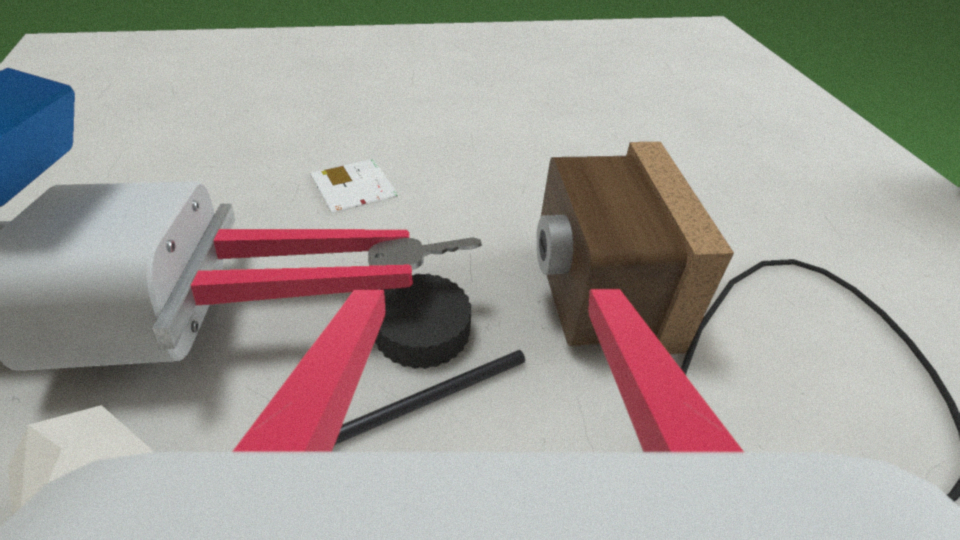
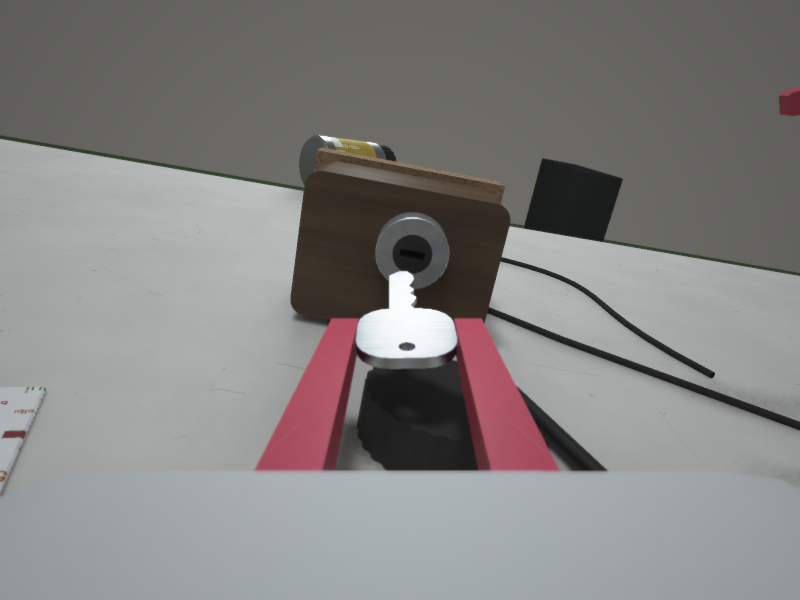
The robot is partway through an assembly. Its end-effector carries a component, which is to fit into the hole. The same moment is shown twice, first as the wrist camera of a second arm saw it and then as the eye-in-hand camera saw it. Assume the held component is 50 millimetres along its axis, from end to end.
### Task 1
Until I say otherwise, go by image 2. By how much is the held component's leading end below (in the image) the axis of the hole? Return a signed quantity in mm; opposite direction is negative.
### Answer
-1
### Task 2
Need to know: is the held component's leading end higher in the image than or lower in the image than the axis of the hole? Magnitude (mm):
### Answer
1 mm higher
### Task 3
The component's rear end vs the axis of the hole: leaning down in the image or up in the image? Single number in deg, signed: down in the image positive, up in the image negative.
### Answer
6.8
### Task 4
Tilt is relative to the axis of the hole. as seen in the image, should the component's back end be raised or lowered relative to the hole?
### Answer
it should be raised.
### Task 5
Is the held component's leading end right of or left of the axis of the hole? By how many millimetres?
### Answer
3 mm left
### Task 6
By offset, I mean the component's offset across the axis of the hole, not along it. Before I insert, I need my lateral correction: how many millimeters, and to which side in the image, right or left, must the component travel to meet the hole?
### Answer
3 mm, right
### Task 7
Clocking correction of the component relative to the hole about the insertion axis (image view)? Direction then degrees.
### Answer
CW 10.9 deg
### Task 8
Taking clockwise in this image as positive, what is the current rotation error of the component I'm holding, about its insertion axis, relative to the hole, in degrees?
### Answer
-10.9°
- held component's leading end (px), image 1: (481, 242)
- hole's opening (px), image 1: (542, 245)
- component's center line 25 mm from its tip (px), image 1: (425, 251)
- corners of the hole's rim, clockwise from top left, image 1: (541, 236), (545, 249), (544, 254), (540, 241)
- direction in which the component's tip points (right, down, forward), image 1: [0.98, -0.16, 0.09]
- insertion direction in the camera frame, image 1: [0.99, -0.04, 0.13]
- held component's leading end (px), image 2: (402, 274)
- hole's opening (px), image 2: (412, 254)
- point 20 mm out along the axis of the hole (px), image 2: (413, 270)
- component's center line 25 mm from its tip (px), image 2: (404, 311)
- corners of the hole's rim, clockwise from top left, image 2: (400, 248), (425, 253), (423, 260), (399, 255)
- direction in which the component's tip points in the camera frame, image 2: [-0.02, -0.44, 0.90]
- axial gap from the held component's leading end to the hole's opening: 27 mm
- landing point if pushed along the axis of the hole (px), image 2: (403, 252)
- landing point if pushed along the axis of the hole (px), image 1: (541, 240)
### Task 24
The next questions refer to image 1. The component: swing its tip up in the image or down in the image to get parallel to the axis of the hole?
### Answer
down
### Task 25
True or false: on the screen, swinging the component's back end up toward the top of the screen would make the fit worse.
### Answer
False
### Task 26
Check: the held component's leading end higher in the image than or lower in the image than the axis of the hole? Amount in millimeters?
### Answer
2 mm higher
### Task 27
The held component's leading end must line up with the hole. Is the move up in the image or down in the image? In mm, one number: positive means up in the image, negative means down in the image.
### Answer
-2
